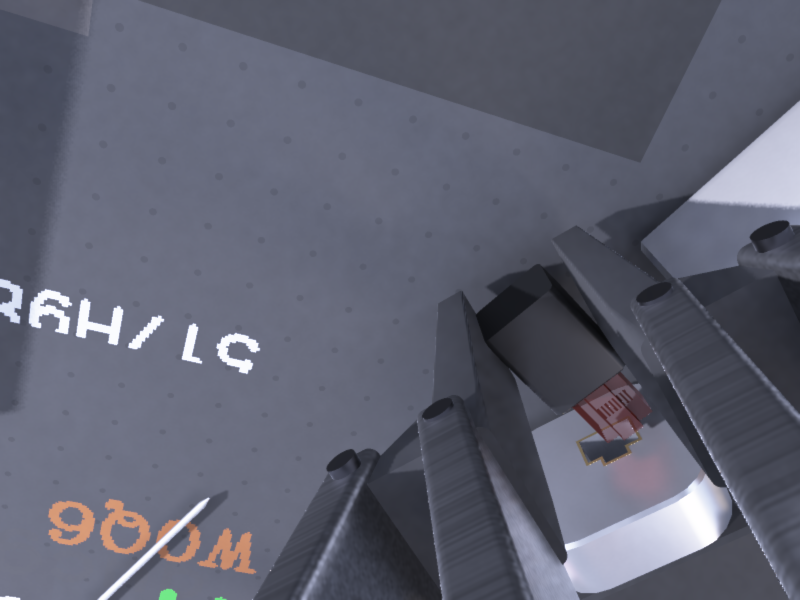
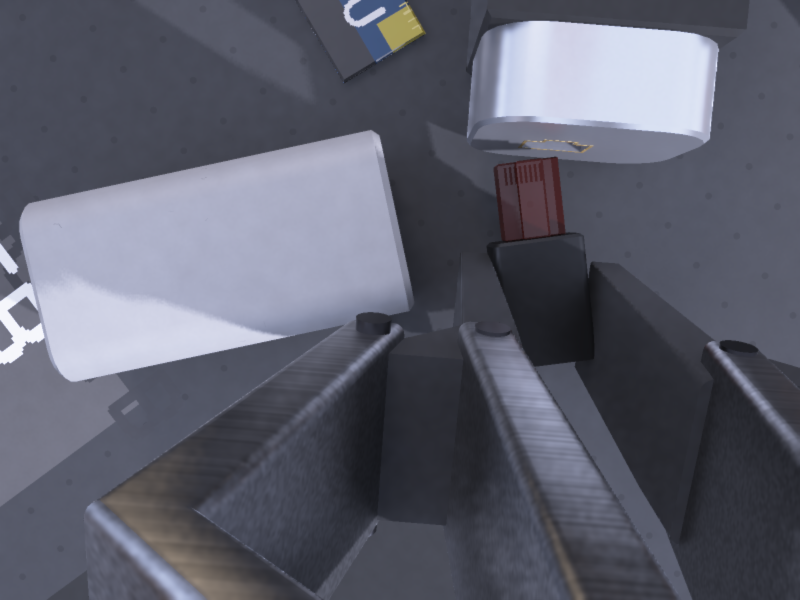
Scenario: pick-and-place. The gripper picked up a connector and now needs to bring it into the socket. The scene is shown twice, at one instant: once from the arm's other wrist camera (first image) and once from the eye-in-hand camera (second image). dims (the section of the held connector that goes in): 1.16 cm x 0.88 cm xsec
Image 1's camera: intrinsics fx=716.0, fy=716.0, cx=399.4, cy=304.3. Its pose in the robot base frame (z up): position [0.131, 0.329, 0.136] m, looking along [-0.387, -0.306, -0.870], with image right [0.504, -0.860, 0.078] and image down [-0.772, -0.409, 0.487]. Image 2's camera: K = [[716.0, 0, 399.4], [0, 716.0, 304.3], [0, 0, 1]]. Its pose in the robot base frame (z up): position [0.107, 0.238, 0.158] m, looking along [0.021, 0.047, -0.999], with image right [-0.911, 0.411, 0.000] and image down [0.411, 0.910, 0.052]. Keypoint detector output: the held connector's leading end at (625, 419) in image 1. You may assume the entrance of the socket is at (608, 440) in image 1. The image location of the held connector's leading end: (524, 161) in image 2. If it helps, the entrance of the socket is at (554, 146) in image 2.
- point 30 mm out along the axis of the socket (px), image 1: (551, 344)
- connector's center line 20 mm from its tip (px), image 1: (570, 362)
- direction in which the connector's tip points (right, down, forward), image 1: [0.68, 0.64, 0.35]
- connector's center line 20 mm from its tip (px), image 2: (535, 263)
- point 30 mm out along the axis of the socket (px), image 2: (540, 299)
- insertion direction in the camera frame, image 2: [0.08, -1.00, -0.05]
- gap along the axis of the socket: 3 mm
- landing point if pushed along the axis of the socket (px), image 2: (526, 144)
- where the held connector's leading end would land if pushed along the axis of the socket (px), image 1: (631, 429)
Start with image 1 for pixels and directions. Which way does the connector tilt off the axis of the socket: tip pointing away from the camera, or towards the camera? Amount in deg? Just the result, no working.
4° towards
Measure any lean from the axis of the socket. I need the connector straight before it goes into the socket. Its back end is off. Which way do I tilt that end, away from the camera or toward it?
Toward the camera.
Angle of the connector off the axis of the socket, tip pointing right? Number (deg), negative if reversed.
12
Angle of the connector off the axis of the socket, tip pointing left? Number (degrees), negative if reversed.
-12
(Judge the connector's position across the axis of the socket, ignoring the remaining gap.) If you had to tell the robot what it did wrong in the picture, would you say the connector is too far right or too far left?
I'd say it's too far right.
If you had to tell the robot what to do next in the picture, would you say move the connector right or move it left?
I'd say move it left.
